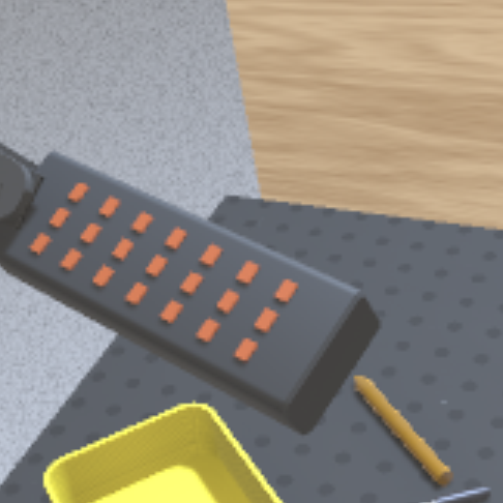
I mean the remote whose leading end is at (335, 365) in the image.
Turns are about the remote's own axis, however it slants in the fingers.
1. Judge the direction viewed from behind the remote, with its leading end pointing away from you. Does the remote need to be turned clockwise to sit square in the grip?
Yes

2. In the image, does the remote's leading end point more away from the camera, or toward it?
Toward

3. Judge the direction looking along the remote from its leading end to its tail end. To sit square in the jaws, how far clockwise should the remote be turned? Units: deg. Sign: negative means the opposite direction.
-16.0
